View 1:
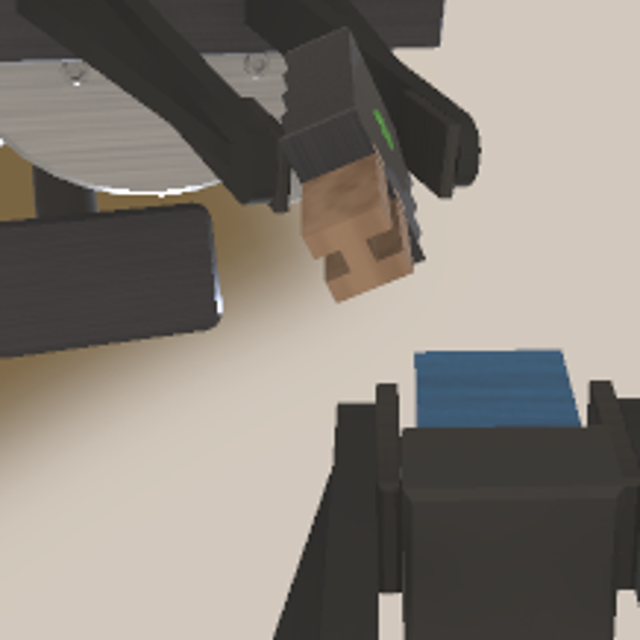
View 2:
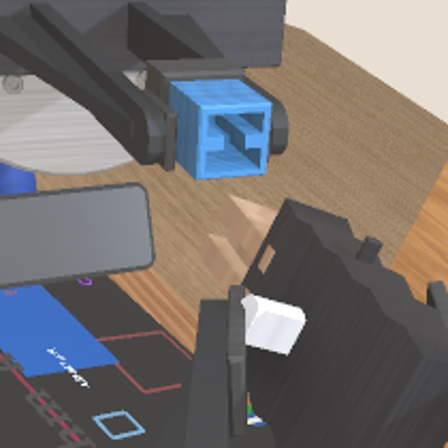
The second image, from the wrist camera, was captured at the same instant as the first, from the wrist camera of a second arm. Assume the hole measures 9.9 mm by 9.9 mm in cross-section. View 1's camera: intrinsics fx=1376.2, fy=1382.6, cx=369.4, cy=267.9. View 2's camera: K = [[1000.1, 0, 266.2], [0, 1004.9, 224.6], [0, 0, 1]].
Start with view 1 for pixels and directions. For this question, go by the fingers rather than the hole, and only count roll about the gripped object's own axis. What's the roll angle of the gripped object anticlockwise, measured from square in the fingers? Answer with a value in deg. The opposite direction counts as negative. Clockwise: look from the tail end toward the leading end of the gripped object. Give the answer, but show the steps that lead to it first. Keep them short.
Across its leading end, its midline runs from (321, 271) to (395, 240)
Square in the fingers, that would run from (317, 252) to (398, 258)
So it's rolled about 29° clockwise
Answer: -29
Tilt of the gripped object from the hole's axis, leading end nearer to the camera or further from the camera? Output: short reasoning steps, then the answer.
Leading end at (358, 255)
30 mm back along its center line: (350, 147)
If it were straight, that would be at (360, 158)
The difference has a component of 11.8 px nearer to the camera
At about 7.47 px/mm, that's 11.8 / 7.47 = 1.6 mm
Its tail end leans asin(1.6 / 30) = 3° that way, so its leading end points further from the camera
Answer: further
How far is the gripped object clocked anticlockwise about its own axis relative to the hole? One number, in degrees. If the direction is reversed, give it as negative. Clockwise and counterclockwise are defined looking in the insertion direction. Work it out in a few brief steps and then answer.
Across its leading end, its midline runs from (321, 271) to (395, 240)
Matched to the hole, that would run from (317, 257) to (399, 254)
So it's rolled about 22° clockwise
Answer: -22
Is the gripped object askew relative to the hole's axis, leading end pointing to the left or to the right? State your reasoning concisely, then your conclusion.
Leading end at (358, 255)
30 mm back along its center line: (350, 147)
If it were straight, that would be at (360, 158)
The difference has a component of 9.1 px to the left
At about 7.88 px/mm, that's 9.1 / 7.88 = 1.2 mm
Its tail end leans asin(1.2 / 30) = 2° that way, so its leading end points to the right
Answer: right
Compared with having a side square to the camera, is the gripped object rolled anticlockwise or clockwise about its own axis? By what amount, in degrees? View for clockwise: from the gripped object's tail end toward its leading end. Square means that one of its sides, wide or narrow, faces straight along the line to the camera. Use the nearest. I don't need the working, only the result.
clockwise, 20°
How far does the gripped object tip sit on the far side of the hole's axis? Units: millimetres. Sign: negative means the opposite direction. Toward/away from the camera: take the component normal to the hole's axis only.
-2.4
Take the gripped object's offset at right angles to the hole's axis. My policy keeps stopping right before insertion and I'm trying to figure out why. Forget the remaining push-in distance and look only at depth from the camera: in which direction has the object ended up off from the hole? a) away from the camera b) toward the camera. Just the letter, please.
b
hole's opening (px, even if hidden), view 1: (486, 412)
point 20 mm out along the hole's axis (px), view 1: (471, 310)
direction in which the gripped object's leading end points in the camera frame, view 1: [0.04, 0.46, -0.89]
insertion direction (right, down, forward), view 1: [0.00, 0.42, -0.91]
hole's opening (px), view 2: (234, 142)
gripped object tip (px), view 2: (240, 231)
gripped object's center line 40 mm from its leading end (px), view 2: (375, 405)
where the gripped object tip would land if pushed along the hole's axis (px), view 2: (167, 157)
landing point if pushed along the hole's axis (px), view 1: (355, 396)
